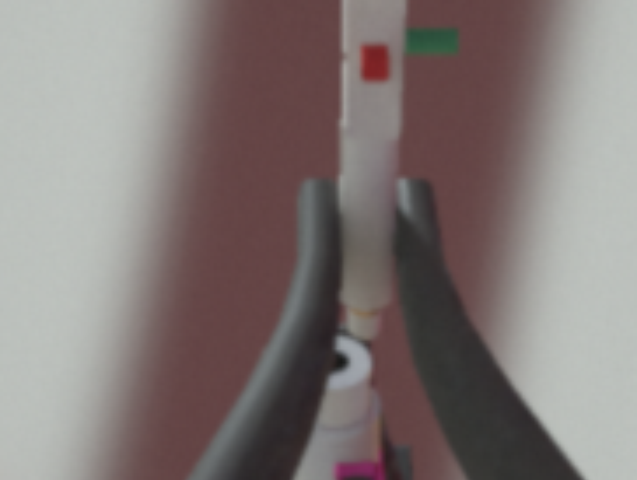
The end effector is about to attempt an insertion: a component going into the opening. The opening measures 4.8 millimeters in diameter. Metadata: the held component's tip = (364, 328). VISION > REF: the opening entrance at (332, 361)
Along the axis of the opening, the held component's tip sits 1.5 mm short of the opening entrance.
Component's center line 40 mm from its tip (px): (372, 73)
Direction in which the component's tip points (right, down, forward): [0.00, 0.83, 0.56]
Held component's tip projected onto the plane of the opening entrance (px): (364, 337)
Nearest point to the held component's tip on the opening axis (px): (332, 353)
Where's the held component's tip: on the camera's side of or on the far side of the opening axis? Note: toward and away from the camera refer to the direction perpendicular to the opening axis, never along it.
Far side
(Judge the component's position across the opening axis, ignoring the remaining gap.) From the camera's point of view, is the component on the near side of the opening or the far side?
The far side.
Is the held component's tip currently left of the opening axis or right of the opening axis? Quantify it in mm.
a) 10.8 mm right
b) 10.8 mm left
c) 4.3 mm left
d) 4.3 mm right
d
